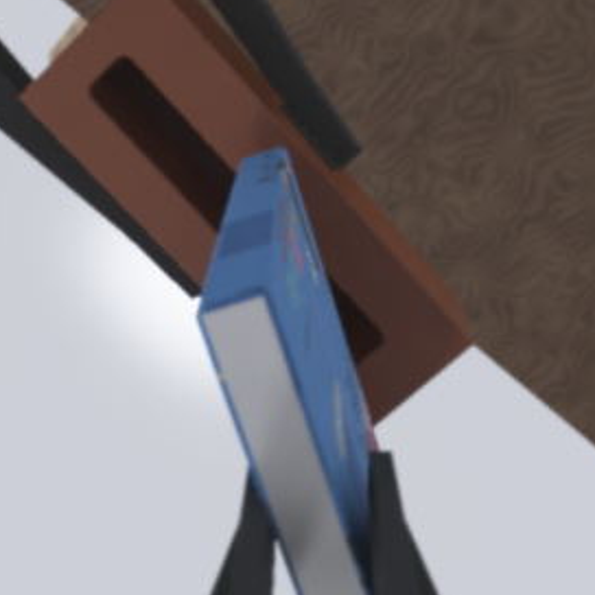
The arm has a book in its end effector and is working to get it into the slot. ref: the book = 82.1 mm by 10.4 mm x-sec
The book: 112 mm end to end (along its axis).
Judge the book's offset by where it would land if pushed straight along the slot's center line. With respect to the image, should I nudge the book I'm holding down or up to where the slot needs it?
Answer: up
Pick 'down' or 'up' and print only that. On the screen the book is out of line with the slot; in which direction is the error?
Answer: down
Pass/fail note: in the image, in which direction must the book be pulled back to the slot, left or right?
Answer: Left
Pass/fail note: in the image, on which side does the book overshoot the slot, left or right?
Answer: Right
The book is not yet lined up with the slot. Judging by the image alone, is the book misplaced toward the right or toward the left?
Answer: Toward the right
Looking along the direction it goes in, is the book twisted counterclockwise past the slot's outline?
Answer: No.
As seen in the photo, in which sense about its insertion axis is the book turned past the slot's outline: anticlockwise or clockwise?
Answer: clockwise
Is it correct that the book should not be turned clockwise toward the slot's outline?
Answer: Yes
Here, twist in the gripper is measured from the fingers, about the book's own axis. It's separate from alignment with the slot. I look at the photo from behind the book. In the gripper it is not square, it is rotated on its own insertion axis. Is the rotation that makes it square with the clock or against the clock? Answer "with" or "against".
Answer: with
